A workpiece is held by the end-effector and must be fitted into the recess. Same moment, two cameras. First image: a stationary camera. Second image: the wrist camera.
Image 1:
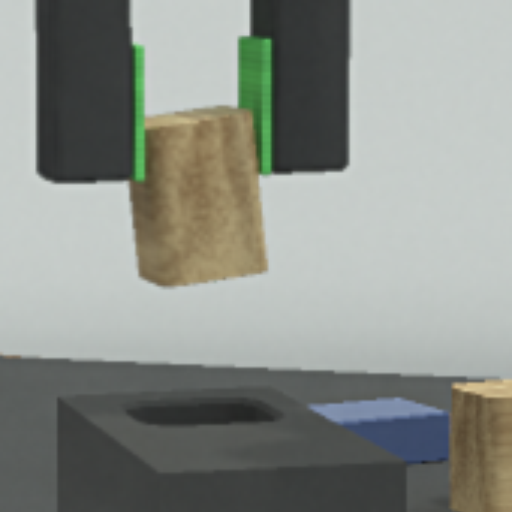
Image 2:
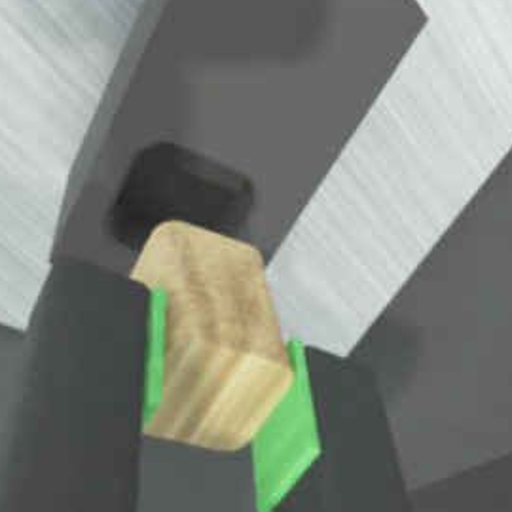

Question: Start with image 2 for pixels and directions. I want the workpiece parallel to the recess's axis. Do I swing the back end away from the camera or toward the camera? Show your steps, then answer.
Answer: If it were straight, the workpiece would be seen about 35° from end-on
It's seen about 38° from end-on
Its back end leans 38 - 35 = 3° away from the camera, so its leading end points toward the camera
Answer: toward
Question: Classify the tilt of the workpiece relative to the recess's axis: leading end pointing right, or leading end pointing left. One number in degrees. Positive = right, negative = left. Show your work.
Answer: Leading end at (191,278)
20 mm back along its center line: (205,365)
If it were straight, that would be at (191,361)
The difference has a component of 13.8 px right
At about 7.11 px/mm, that's 13.8 / 7.11 = 1.9 mm
Its back end leans asin(1.9 / 20) = 5° that way, so its leading end points left
Answer: -5
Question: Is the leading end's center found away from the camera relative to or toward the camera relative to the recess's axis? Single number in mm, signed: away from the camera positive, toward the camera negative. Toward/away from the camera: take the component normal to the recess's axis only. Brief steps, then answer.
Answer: Image 2: leading end at (191,278), recess at (181,214)
Image 1: leading end at (202,273), recess at (200,411)
Let g be the gap along the axis, d the offset away from image 2's camera, and s the offset to the right in image 2
s ≈ 1.8 mm
In image 2 it looks 10.1 mm out along the axis: 0.51 g + 0.86 d - 0.01 s = 10.1
In image 1 it looks 23.1 mm out along the axis: 0.98 g + 0.14 d - 0.12 s = 23.1
Solving: g = 24.2 mm, d = -2.6 mm
Answer: -2.6
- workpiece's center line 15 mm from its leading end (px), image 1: (193,185)
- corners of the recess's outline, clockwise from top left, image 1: (116,402), (248,396), (289,420), (150,426)
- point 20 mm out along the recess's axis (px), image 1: (200,294)
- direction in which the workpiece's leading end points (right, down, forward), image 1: [0.15, 0.97, 0.17]
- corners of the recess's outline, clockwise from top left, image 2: (148,135), (266,188), (209,282), (98,238)
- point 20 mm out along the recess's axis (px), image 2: (180,277)
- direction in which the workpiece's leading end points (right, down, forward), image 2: [-0.14, -0.67, 0.73]
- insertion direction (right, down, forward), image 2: [-0.05, -0.64, 0.77]
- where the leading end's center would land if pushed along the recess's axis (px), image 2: (191,201)
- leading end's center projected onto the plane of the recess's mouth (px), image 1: (202,414)
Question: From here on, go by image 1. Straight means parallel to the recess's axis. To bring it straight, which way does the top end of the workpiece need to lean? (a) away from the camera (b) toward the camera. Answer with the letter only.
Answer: a
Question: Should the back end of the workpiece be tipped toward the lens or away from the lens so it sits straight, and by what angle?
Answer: Away from the lens, 2°
